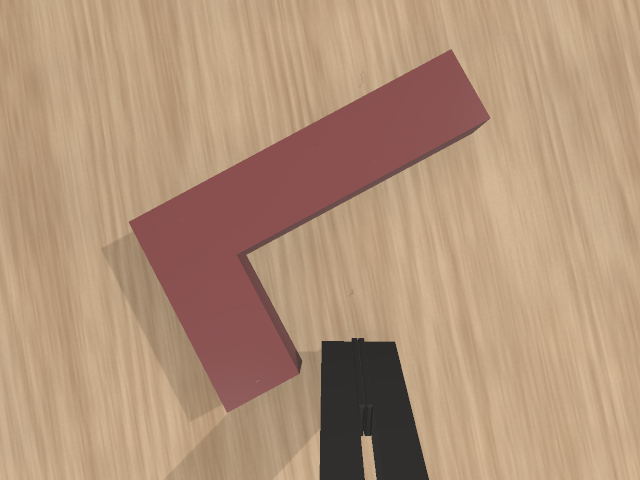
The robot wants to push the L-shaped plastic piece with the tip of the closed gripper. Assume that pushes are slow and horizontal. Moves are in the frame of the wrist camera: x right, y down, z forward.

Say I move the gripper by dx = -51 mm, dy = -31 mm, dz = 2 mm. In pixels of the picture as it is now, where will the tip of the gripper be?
[198, 254]

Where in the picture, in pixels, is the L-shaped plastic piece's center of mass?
[291, 215]

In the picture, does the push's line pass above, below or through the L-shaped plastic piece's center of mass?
Below it

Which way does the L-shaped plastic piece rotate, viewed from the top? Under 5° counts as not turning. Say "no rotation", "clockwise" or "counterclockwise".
clockwise

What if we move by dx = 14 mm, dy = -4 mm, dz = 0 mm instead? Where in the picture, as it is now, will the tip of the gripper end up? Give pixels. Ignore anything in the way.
[402, 339]

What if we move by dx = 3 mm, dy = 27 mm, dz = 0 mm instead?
[368, 438]

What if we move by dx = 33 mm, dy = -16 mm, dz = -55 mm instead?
[568, 347]

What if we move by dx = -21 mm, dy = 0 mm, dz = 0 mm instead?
[289, 351]
